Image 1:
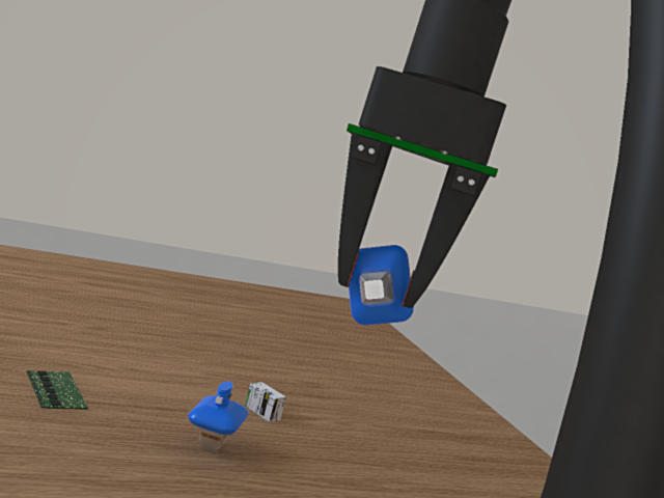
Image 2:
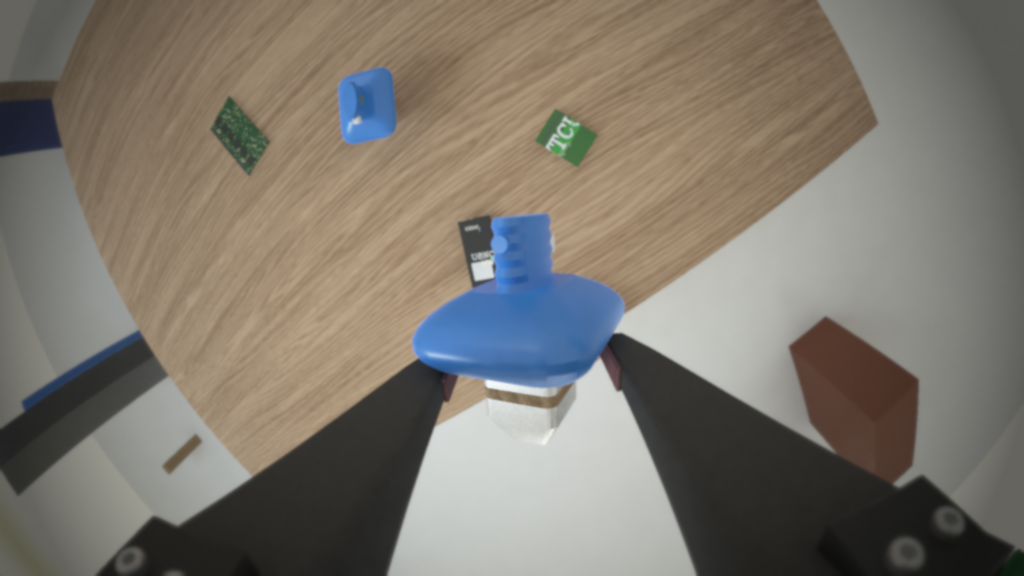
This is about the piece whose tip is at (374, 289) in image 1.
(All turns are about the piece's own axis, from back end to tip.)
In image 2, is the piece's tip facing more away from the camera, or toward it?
Away
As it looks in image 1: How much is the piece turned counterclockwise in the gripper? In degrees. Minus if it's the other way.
24.1
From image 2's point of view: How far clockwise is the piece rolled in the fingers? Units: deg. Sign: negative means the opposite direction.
24.1
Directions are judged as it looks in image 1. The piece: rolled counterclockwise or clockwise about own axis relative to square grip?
Counterclockwise
